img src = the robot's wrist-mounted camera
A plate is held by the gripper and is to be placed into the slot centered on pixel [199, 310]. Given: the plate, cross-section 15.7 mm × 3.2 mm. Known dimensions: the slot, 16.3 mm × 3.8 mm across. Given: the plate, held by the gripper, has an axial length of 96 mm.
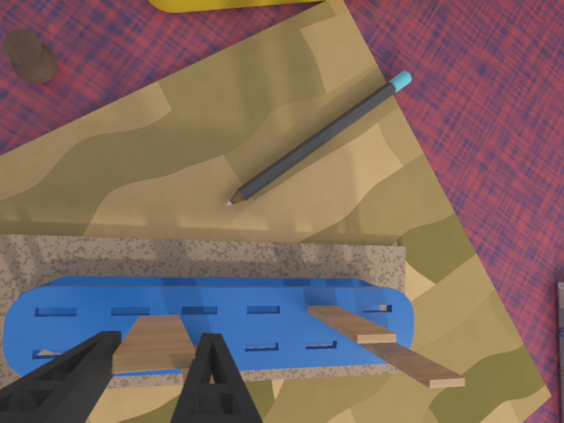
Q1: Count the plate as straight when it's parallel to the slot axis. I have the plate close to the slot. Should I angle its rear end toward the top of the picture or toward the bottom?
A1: Bottom

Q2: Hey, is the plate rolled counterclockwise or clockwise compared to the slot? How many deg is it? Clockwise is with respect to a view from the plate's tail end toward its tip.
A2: counterclockwise, 1.5°

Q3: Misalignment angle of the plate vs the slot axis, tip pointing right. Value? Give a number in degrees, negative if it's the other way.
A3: -0.9

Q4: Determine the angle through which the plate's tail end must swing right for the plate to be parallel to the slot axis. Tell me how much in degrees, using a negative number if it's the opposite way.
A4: -0.9

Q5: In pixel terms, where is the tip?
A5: [158, 319]

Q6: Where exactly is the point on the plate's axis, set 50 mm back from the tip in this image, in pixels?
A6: [157, 334]

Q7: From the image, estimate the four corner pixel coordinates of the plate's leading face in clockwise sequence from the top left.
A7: [138, 316], [178, 314], [178, 322], [138, 324]

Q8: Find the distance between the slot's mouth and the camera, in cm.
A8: 20.5 cm

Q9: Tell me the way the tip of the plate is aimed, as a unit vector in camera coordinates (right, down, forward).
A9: [-0.27, 0.15, 0.95]

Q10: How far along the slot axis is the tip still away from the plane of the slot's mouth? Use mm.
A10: Hard to tell when looking along the axis: roughly 8 to 30 mm. A side view would settle it.

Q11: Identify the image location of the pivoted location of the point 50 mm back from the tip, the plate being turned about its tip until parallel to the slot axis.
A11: [154, 354]

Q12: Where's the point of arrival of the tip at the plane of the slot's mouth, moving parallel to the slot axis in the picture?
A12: [159, 311]

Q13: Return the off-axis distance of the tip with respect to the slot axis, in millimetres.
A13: 17.6 mm
